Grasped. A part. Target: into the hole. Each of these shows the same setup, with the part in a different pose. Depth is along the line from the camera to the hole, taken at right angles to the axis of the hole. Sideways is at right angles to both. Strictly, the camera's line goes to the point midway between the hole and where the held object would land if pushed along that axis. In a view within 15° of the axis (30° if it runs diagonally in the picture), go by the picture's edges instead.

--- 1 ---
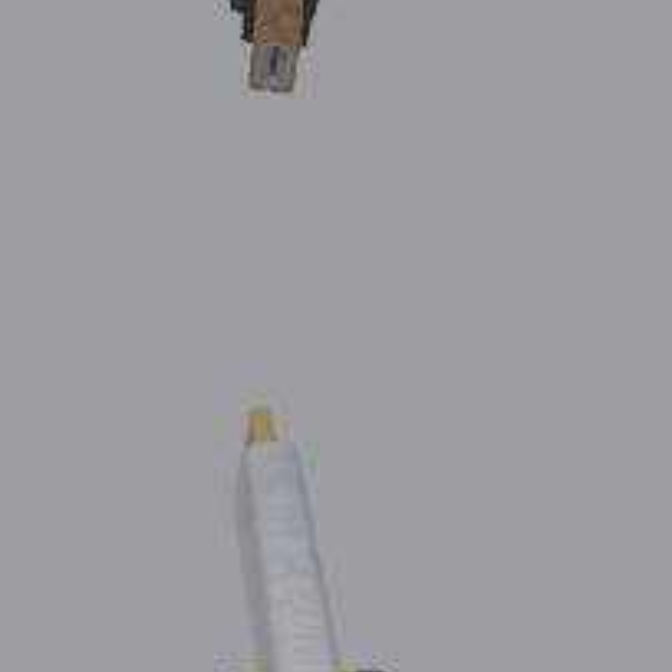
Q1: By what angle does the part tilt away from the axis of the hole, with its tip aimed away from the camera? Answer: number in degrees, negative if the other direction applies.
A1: 24
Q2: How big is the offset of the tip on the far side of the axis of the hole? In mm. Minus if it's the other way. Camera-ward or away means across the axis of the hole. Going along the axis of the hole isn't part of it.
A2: 6.1
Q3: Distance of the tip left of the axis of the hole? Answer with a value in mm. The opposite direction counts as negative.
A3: -1.7
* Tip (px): (256, 429)
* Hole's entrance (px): (273, 65)
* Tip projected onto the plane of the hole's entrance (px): (285, 94)

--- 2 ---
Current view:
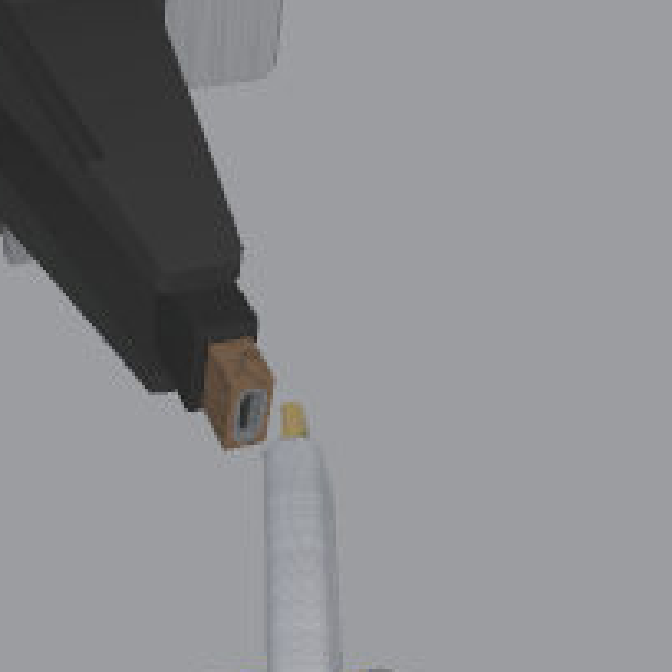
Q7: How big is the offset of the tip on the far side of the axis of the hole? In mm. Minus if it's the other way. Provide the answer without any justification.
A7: -9.0
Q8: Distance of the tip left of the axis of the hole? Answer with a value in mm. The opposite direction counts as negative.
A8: -4.4
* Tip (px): (296, 424)
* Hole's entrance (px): (249, 415)
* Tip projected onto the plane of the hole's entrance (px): (257, 358)

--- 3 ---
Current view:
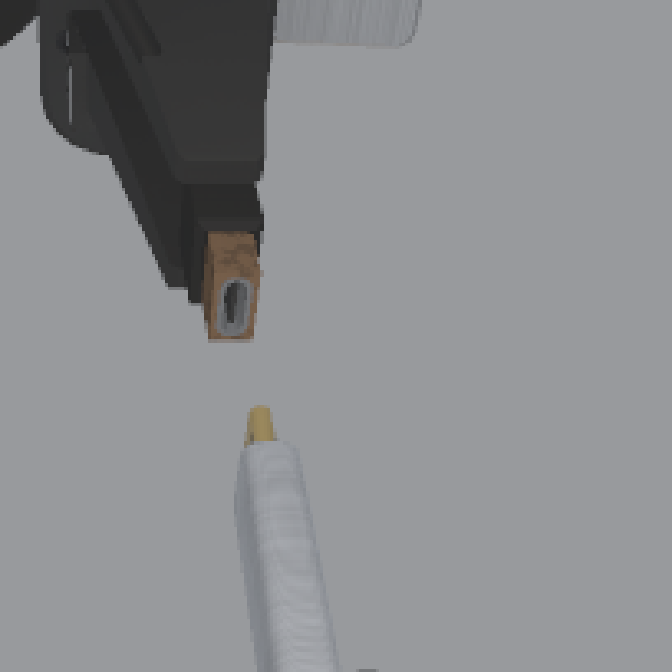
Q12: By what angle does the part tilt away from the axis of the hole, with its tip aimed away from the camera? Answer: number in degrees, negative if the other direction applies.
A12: 0
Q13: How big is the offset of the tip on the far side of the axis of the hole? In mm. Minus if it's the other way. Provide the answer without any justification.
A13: 0.0
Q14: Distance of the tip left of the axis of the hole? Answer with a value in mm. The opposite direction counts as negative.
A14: 0.0
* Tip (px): (256, 429)
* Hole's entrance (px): (234, 307)
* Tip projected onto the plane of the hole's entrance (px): (234, 307)

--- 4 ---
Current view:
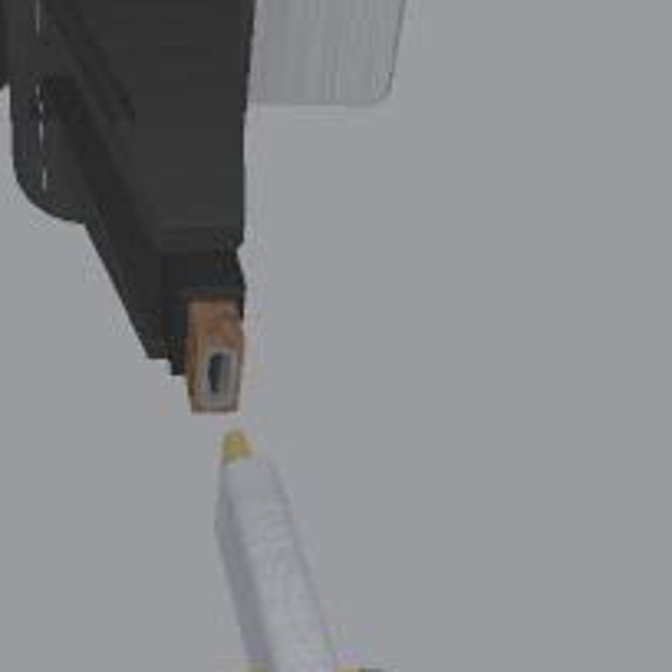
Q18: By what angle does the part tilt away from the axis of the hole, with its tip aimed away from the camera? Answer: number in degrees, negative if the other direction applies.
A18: 3
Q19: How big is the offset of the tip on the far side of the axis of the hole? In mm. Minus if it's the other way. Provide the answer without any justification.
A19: 1.5
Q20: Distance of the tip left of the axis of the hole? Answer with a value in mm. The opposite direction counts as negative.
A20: 0.4
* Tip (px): (232, 455)
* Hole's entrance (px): (218, 378)
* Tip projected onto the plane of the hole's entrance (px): (217, 387)

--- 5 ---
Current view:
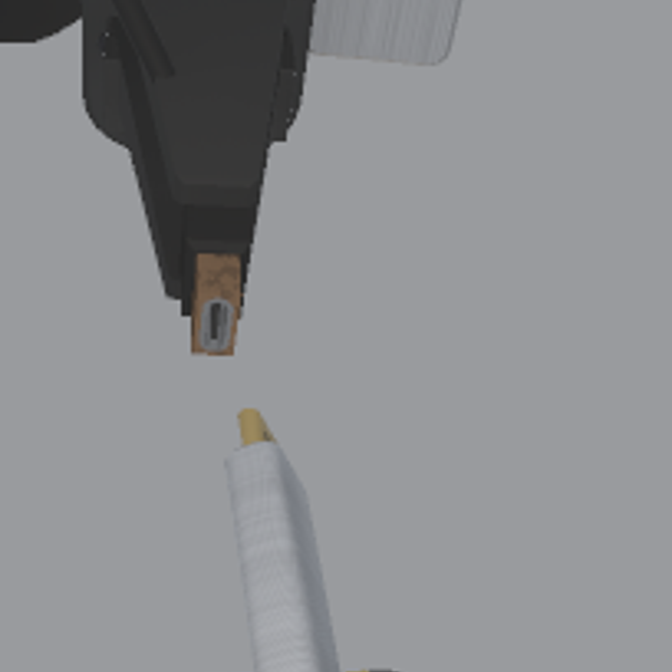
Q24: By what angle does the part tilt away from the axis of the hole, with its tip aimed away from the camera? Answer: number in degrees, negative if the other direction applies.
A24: 1
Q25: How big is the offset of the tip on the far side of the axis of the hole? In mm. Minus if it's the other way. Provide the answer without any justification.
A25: -9.1
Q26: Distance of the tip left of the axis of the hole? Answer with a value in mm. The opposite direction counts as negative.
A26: -4.7
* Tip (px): (257, 429)
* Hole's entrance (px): (216, 325)
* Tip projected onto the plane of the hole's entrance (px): (249, 273)

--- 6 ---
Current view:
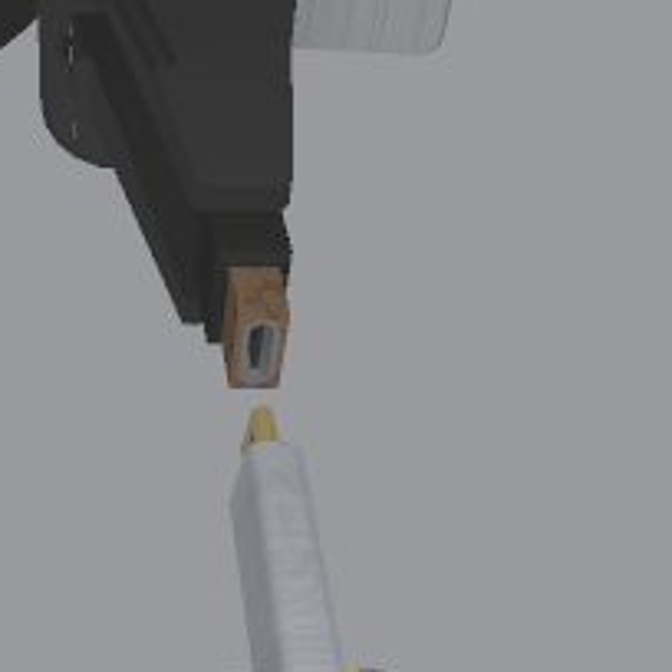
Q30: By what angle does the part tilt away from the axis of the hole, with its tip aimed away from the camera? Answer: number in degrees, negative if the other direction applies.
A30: 0
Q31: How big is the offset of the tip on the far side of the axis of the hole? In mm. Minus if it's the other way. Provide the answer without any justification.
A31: 7.5
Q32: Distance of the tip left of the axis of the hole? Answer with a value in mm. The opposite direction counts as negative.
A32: 1.9
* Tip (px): (256, 429)
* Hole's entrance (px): (259, 352)
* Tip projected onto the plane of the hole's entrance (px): (251, 400)

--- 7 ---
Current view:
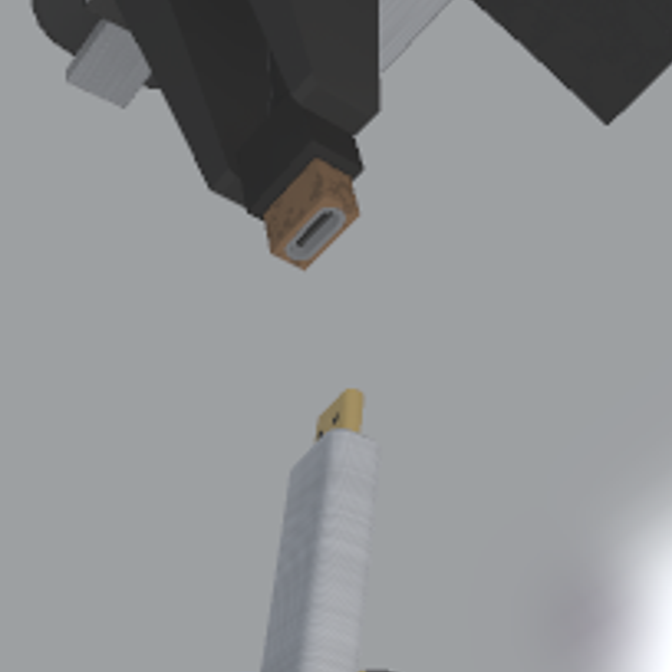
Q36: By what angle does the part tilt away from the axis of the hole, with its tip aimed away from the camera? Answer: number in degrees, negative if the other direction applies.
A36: -3
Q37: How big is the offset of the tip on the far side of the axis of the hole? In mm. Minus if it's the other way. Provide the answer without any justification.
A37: -0.5
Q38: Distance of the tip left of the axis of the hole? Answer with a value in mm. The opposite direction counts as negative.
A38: 1.3
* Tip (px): (340, 406)
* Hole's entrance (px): (315, 234)
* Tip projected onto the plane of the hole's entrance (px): (304, 233)

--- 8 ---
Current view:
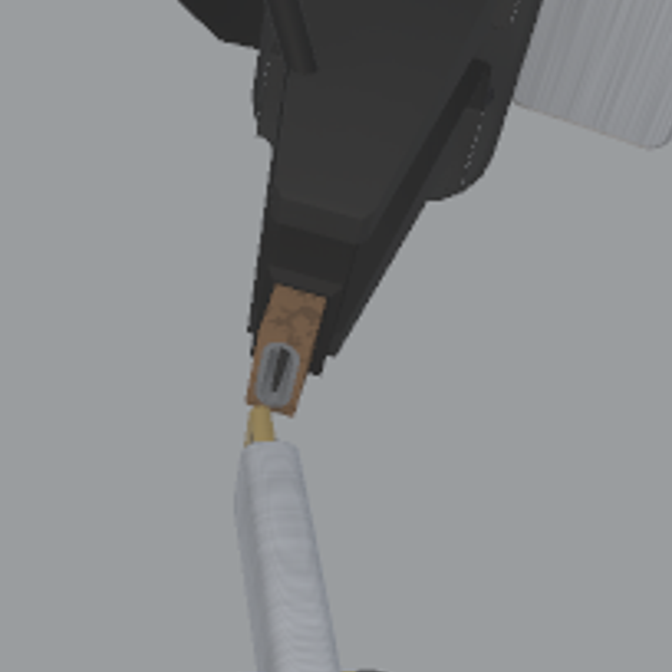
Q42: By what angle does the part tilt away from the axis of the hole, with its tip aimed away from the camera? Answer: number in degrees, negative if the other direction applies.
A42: 4
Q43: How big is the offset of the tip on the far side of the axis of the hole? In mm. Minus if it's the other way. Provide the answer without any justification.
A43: 8.8
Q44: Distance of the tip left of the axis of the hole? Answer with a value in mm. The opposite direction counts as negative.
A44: 0.2
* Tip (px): (256, 429)
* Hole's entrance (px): (276, 375)
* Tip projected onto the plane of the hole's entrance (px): (257, 426)
